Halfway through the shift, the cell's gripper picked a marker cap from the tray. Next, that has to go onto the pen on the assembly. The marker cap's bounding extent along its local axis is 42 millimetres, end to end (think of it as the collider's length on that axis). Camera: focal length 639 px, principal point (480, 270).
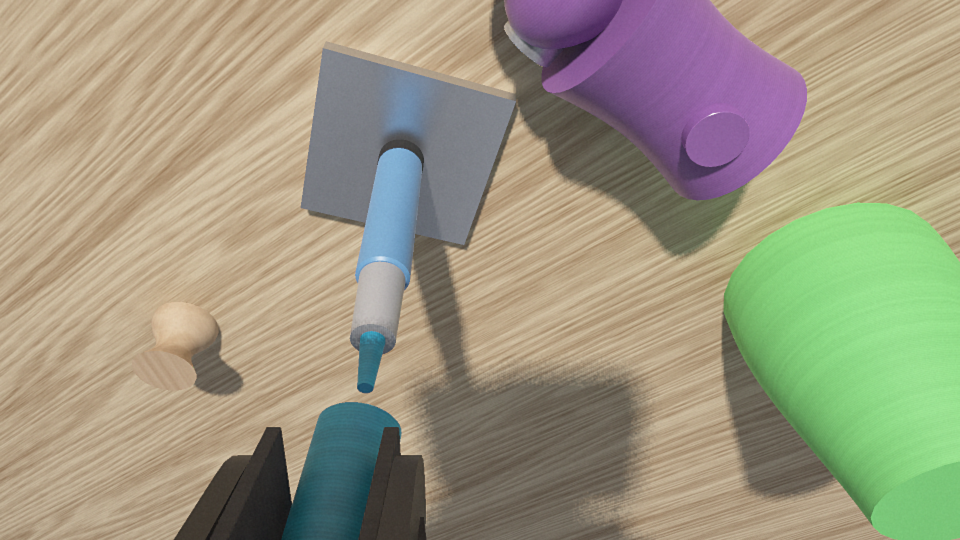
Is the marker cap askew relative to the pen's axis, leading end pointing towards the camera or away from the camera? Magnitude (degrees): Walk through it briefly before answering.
If it were straight, the marker cap would be seen about 55° from end-on
It's seen about 57° from end-on
Its tail end leans 57 - 55 = 2° away from the camera, so its leading end points towards the camera
Answer: towards, 2 degrees
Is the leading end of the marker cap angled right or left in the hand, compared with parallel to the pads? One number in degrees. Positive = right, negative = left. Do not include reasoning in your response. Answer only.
+4
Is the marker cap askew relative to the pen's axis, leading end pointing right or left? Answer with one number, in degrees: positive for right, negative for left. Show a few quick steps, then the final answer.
Leading end at (360, 426)
10 mm back along its center line: (346, 483)
If it were straight, that would be at (351, 483)
The difference has a component of 4.7 px left
At about 6.78 px/mm, that's 4.7 / 6.78 = 0.7 mm
Its tail end leans asin(0.7 / 10) = 4° that way, so its leading end points right
Answer: +4
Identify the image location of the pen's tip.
(365, 388)
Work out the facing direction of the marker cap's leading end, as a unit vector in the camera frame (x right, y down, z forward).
[0.06, -0.66, 0.75]
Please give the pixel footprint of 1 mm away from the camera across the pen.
3.7
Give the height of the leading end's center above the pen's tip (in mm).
7.7 mm
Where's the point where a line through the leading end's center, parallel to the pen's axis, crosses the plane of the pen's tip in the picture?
(366, 388)
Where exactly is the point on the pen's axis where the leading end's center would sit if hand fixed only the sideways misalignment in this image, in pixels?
(359, 426)
